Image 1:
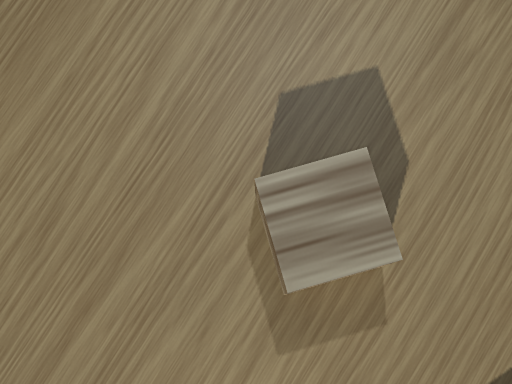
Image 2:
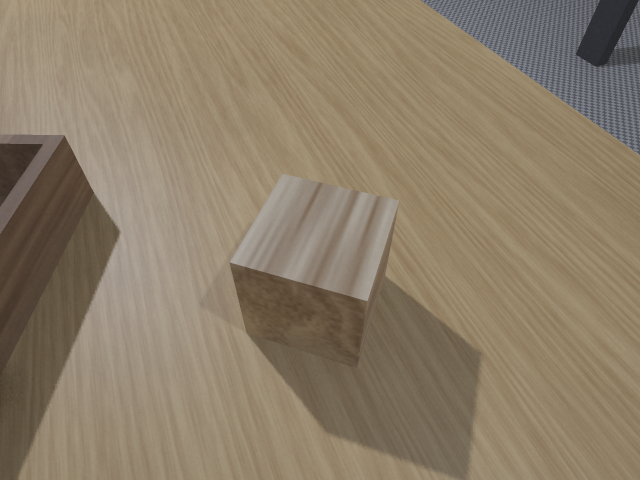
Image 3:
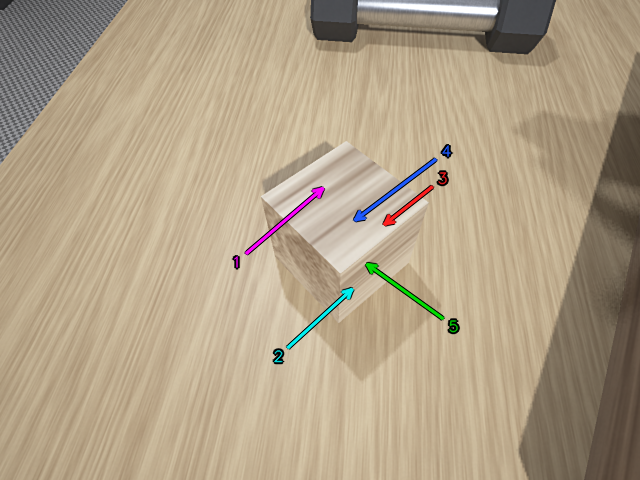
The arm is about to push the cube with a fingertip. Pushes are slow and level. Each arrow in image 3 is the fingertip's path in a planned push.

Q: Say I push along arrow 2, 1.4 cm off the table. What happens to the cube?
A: It slides, and turns counterclockwise by about 30° (seen from above).

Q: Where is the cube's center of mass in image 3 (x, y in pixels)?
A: (342, 232)
